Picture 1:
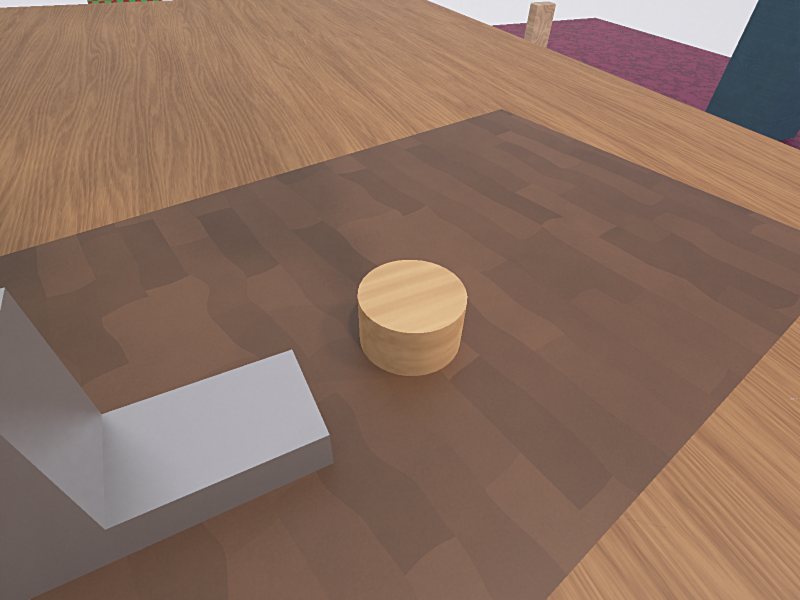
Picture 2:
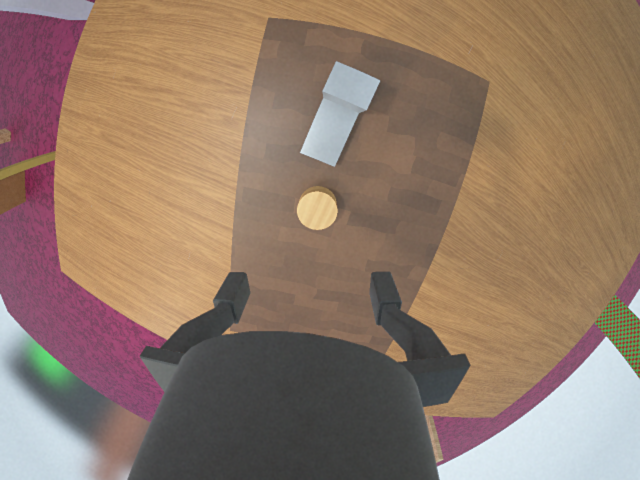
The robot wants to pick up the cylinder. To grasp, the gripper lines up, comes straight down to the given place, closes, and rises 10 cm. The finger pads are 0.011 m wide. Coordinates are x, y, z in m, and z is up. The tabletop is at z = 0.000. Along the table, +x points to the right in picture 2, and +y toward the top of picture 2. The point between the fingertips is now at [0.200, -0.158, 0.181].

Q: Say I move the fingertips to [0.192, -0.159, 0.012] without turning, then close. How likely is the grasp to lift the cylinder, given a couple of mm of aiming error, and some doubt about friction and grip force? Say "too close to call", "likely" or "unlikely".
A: too close to call

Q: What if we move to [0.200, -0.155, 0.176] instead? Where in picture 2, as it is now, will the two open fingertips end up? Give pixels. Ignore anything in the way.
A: [250, 274] and [369, 273]

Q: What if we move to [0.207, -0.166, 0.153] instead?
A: [274, 269] and [374, 268]

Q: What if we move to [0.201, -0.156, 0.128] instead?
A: [270, 237] and [360, 236]

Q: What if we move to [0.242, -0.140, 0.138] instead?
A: [332, 219] and [427, 219]

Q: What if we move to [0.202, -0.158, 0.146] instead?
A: [267, 251] and [365, 250]

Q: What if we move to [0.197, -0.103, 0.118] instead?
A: [262, 155] and [355, 152]

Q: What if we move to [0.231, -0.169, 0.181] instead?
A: [310, 302] and [423, 299]

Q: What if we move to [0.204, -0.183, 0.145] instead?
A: [274, 284] and [364, 284]
